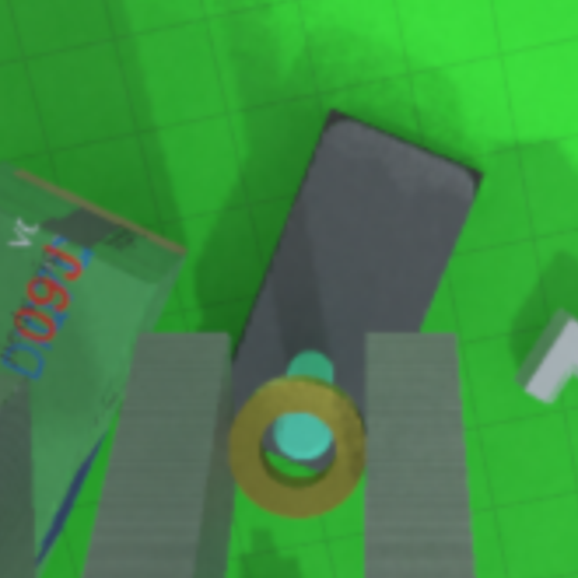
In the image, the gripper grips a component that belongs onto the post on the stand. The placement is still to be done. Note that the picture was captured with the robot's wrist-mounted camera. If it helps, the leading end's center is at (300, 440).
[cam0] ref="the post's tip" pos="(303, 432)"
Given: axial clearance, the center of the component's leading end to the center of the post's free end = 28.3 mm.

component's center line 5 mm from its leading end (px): (298, 448)
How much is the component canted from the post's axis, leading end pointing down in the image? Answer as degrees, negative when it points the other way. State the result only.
+1
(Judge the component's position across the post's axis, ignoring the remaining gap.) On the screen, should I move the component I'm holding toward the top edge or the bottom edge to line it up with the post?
bottom
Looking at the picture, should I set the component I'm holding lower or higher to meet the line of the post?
lower
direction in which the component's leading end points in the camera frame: [0.00, -0.18, 0.98]
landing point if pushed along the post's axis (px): (306, 399)
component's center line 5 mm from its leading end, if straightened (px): (299, 449)
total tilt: 2 degrees
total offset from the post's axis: 4.5 mm
